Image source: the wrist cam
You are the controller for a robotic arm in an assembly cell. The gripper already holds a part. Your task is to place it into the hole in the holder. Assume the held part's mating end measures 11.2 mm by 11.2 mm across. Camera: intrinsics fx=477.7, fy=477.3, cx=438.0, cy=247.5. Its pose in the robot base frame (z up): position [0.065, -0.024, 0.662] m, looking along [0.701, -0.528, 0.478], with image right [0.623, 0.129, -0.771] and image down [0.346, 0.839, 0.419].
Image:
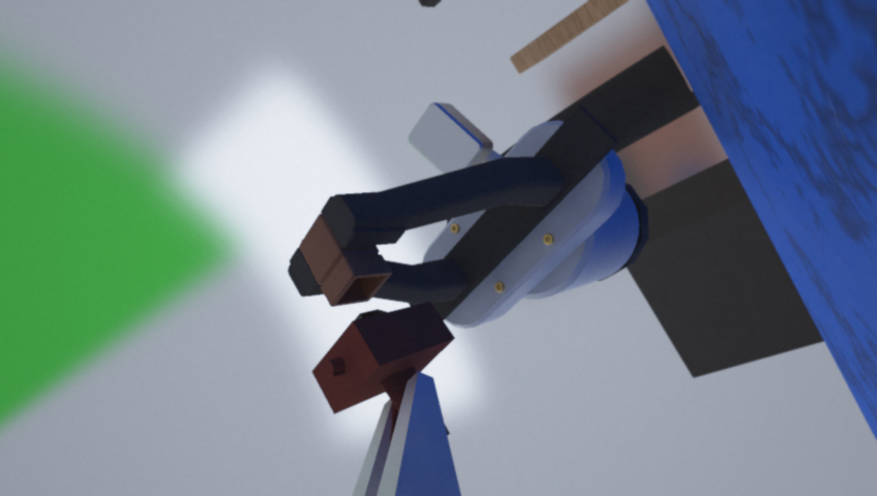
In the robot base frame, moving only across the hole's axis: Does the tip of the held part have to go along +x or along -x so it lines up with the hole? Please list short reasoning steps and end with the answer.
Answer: Move right ≈ 3.8 mm, along [0.50, -0.39, -0.77]
Move farther from the camera ≈ 0.0 mm, along [0.81, -0.09, 0.58]
x: 3.8 × 0.5 + 0.0 × 0.81 = 1.9 mm
Final answer: +x
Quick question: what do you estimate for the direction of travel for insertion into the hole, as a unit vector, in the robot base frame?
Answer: [-0.29, -0.92, 0.28]
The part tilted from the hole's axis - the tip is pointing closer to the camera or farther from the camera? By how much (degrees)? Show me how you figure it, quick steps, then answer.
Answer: Tip at [363, 317]
20 mm back along its center line: [398, 377]
If it were straight, that would be at [396, 378]
The difference has a component of 0.6 px farther from the camera
At about 0.89 px/mm, that's 0.6 / 0.89 = 0.7 mm
Its tail end leans asin(0.7 / 20) = 2° that way, so its tip points closer to the camera
Final answer: 2 degrees closer
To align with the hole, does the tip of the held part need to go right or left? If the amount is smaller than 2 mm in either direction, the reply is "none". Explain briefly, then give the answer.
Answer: Tip at [363, 317], hole at [362, 289]
Gap along the axis ≈ 7.9 mm
Pushed straight in, it lands at [350, 296]
Its miss has a component of 13.0 px left
Scale that way ≈ 3.44 px/mm
Offset = 13.0 / 3.44 = 3.8 mm
Final answer: Right
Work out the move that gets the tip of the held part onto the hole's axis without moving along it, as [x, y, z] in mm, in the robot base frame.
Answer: [1.9, -1.5, -2.9]
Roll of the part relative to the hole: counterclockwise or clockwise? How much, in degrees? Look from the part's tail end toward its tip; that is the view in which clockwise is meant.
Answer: 1 degree counterclockwise
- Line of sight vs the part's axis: 70 degrees
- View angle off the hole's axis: 65 degrees
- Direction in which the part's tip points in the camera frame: [-0.54, -0.75, 0.37]
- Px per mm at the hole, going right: 3.4
